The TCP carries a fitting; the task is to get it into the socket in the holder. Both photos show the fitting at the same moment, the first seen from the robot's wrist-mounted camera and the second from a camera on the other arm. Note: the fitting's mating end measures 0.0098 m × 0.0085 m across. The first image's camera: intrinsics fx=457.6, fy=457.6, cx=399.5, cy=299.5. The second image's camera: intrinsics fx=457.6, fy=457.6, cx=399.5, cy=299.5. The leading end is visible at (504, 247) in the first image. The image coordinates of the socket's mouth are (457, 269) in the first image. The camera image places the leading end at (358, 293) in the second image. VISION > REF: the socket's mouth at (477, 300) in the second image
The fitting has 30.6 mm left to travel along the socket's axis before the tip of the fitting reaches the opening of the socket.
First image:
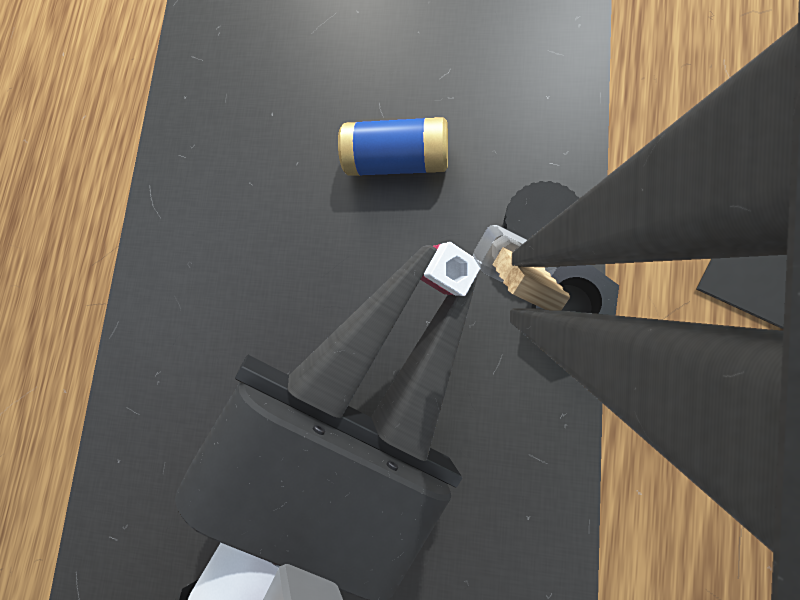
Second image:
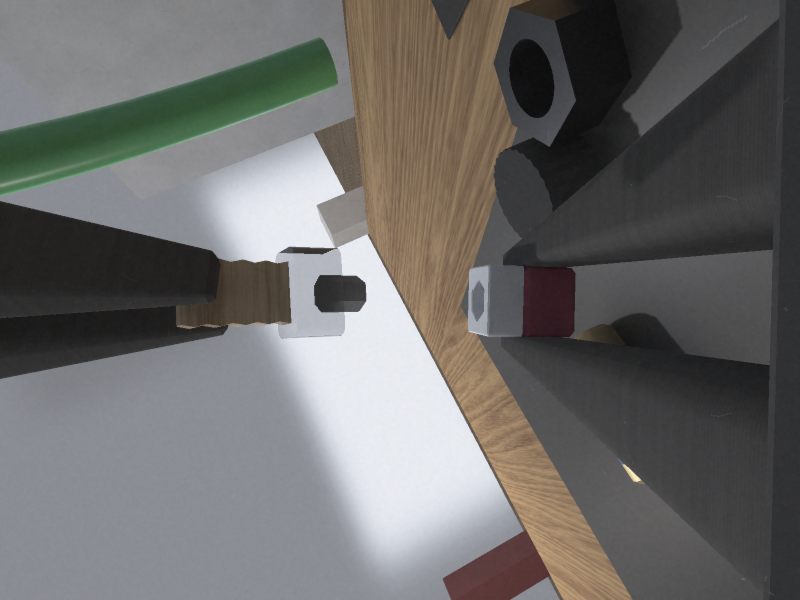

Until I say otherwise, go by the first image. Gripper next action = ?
Swing the fitting's rear end 18.6 deg toward the top of the picture and 16.7 deg away from the viewer, pivoting on its leading end. Turn it 7.0 deg clockwise, as seen from its rear end. Shift the fitting 6 mm toward the bottom of the picture and 6 mm toward the viewer. Then guide it straight in.
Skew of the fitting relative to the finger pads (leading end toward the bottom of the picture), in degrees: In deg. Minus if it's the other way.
-20.8
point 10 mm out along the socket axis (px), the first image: (466, 268)
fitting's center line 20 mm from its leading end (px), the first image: (518, 265)
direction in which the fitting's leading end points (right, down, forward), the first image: [-0.01, -0.38, 0.92]
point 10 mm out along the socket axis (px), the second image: (440, 299)
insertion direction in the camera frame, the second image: [0.99, 0.02, 0.16]
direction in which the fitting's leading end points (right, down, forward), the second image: [0.83, -0.01, 0.56]
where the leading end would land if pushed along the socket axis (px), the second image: (467, 296)
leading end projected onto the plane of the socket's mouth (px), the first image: (468, 253)
